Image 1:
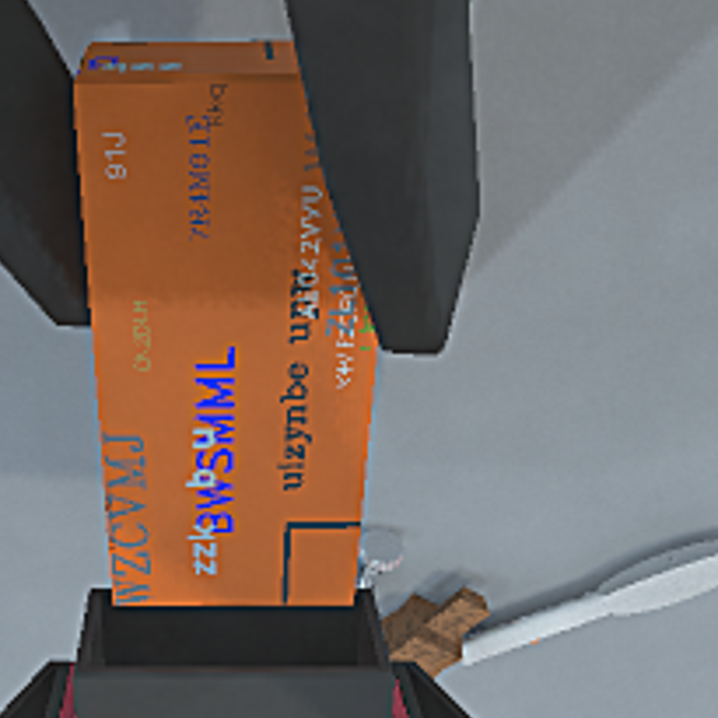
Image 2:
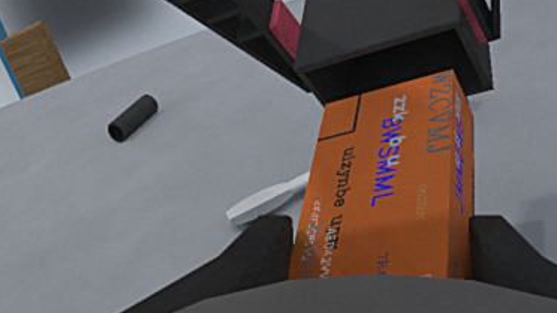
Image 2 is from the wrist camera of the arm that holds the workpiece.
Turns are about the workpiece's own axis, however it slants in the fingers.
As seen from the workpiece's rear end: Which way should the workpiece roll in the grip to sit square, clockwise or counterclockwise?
Clockwise
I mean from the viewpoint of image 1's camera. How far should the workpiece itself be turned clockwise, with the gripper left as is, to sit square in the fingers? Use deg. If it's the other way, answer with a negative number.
24
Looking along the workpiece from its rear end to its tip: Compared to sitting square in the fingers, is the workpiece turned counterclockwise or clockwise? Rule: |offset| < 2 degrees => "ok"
Counterclockwise
